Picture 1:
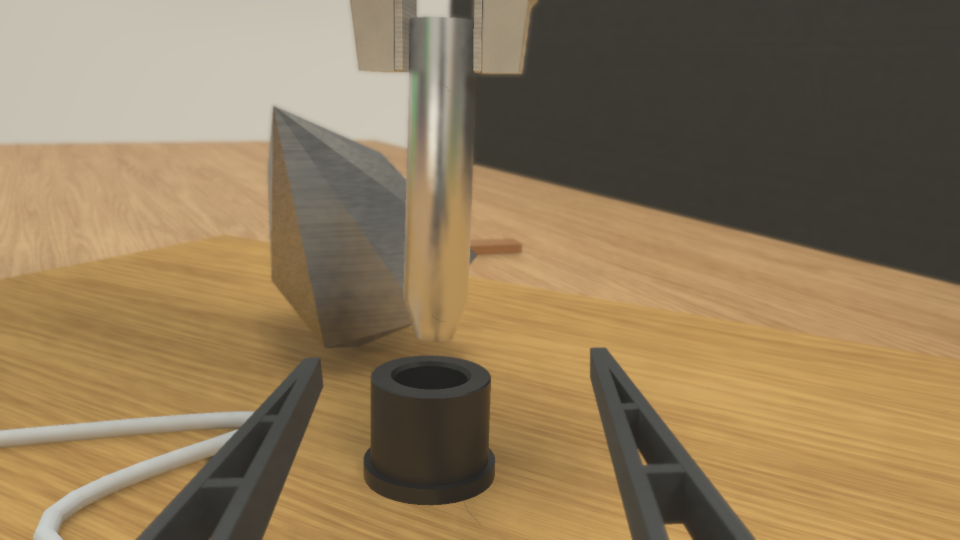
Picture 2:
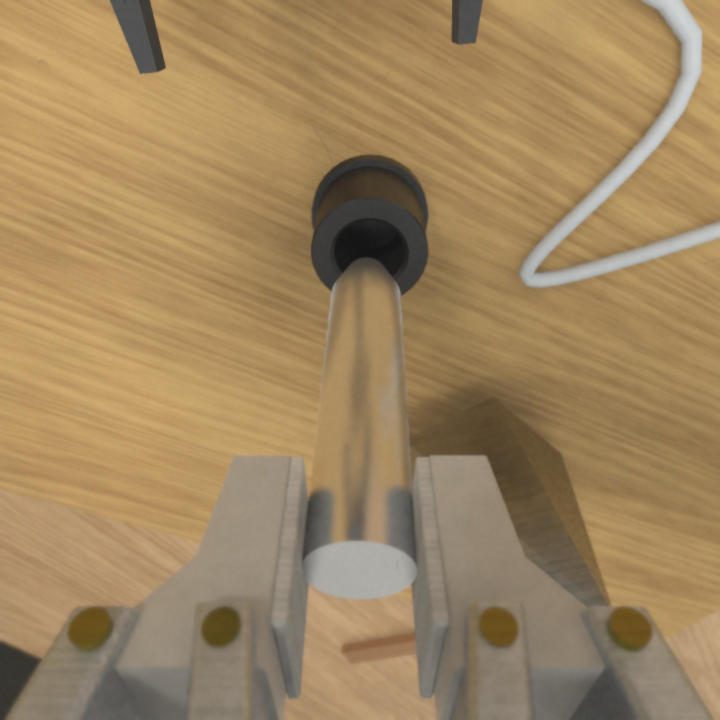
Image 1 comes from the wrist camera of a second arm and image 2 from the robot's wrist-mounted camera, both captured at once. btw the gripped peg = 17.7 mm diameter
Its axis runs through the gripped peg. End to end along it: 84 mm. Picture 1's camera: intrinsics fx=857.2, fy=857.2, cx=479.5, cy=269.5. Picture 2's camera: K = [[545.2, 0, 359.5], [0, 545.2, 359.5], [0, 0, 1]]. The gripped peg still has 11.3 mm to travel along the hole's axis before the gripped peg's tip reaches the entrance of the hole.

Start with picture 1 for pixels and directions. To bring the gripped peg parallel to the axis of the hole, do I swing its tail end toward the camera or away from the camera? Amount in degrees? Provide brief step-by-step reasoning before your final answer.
If it were straight, the gripped peg would be seen about 72° from end-on
It's seen about 75° from end-on
Its tail end leans 75 - 72 = 3° away from the camera, so its tip points toward the camera
Answer: toward, 3°
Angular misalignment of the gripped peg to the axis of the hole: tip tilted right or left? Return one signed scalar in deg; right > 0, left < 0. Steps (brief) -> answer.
Tip at (434, 336)
50 mm back along its center line: (440, 153)
If it were straight, that would be at (438, 154)
The difference has a component of 2.2 px right
At about 3.79 px/mm, that's 2.2 / 3.79 = 0.6 mm
Its tail end leans asin(0.6 / 50) = 1° that way, so its tip points left
Answer: -1
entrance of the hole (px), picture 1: (431, 374)
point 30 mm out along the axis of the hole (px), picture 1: (433, 270)
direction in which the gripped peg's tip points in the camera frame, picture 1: [-0.04, 0.98, 0.18]
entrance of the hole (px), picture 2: (369, 255)
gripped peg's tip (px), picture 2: (366, 275)
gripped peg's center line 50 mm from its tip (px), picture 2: (363, 409)
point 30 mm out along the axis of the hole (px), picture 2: (369, 313)
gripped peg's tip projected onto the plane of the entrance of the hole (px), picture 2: (366, 255)
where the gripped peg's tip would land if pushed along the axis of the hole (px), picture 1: (433, 374)
